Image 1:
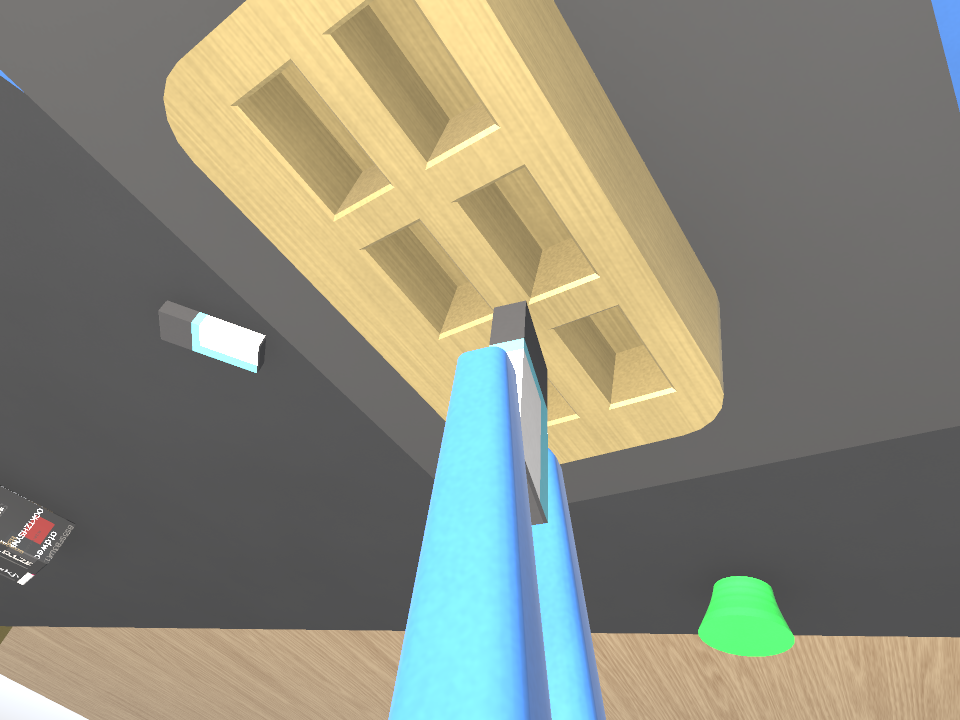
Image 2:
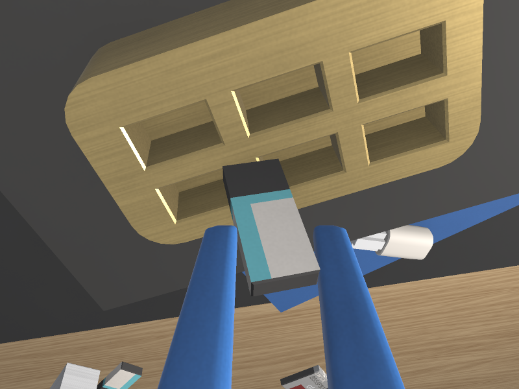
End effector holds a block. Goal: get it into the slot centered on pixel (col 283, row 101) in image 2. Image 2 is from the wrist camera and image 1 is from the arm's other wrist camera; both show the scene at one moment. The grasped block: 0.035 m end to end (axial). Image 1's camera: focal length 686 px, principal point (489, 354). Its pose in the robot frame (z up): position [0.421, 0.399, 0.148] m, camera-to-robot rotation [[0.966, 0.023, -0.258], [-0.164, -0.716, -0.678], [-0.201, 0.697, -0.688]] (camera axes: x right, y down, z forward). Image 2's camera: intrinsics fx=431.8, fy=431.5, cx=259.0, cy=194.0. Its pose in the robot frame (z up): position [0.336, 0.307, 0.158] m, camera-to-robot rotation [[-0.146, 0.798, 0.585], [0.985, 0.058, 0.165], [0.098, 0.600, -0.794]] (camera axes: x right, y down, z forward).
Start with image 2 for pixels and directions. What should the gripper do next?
Swing the block's back end 5 degrees to the left and 12 degrees nearer to the camera, pivoting on its tip. Turn it 17 degrees anticlockwise, as seen from its back end. Move the block 1.20 cm to the right and 1.32 cm nearer to the camera. Then slide it straight in.
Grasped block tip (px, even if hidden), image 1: (521, 338)
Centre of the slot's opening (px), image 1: (429, 283)
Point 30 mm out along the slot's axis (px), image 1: (375, 414)
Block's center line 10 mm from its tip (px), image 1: (519, 373)
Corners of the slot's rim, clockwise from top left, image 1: (363, 251), (419, 223), (493, 315), (439, 336)
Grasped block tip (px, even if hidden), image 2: (250, 168)
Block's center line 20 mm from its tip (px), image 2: (268, 228)
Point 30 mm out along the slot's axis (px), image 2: (305, 167)
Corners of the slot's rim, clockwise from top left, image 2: (234, 92), (320, 64), (330, 109), (250, 135)
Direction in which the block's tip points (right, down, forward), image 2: [-0.22, -0.72, 0.66]
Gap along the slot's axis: 0.63 cm
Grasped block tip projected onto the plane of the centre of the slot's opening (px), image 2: (248, 155)
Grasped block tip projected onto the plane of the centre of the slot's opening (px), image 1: (527, 313)
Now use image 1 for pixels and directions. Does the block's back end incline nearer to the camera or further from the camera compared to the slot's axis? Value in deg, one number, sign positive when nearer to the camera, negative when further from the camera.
12
